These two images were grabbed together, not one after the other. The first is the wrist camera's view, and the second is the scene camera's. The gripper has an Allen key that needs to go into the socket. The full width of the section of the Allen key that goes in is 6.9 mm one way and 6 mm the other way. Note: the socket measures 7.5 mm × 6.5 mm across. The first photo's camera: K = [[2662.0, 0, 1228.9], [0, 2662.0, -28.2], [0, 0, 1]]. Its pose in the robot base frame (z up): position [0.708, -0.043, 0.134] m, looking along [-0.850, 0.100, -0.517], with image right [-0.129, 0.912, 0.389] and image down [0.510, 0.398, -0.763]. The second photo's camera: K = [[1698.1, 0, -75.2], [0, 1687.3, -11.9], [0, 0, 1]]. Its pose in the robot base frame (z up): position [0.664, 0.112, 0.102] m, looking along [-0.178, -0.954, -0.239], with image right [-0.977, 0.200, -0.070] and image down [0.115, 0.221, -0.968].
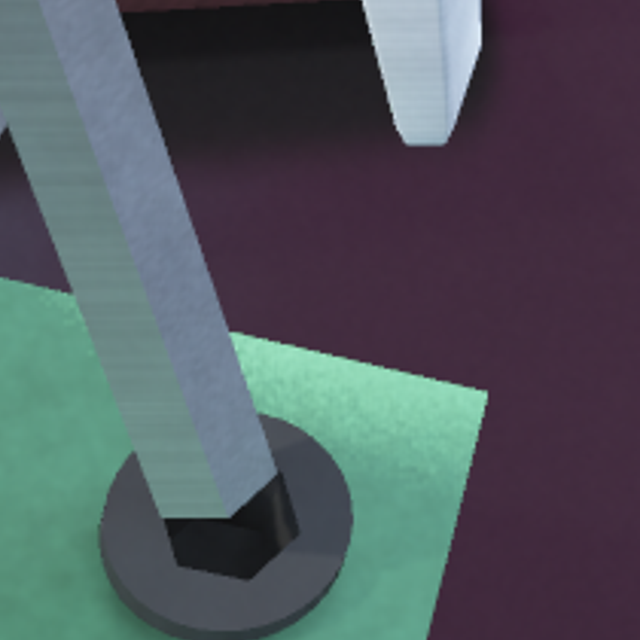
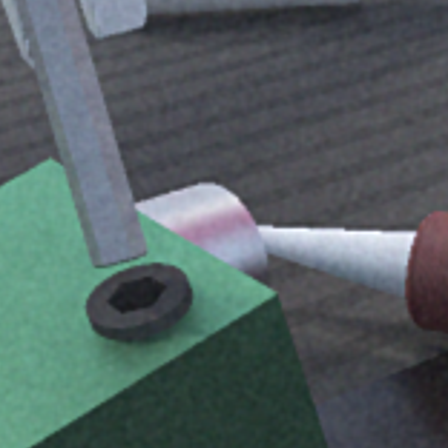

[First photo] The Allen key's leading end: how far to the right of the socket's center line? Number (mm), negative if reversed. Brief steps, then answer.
Tip at (213, 479), socket at (230, 518)
Gap along the axis ≈ 4.1 mm
Pushed straight in, it lands at (205, 510)
Its miss has a component of 26.2 px to the left
Scale that way ≈ 19.53 px/mm
Offset = 26.2 / 19.53 = 1.3 mm
So: -1.3
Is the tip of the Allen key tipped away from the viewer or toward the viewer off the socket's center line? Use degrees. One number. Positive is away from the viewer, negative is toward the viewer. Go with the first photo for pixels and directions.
-15
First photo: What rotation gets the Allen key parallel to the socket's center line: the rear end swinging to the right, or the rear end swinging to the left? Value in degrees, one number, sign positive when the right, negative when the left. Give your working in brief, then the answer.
Tip at (213, 479)
30 mm back along its center line: (54, 43)
If it were straight, that would be at (289, 199)
The difference has a component of 277.6 px to the left
At about 23.69 px/mm, that's 277.6 / 23.69 = 11.7 mm
Its rear end leans asin(11.7 / 30) = 23° that way, so its tip points to the right
So: 23
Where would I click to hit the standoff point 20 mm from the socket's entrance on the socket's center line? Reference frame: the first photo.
(278, 351)
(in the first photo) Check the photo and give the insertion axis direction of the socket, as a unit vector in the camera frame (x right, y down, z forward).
[-0.39, 0.55, 0.73]
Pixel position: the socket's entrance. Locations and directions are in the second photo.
(136, 294)
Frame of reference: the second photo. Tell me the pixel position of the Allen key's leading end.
(121, 262)
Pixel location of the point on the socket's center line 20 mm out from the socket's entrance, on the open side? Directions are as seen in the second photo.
(84, 152)
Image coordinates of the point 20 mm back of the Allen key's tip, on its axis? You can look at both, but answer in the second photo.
(73, 99)
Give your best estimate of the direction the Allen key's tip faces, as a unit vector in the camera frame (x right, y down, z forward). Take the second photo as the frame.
[0.27, 0.96, -0.12]
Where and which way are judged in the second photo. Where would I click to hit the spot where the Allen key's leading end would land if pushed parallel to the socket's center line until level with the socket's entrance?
(131, 290)
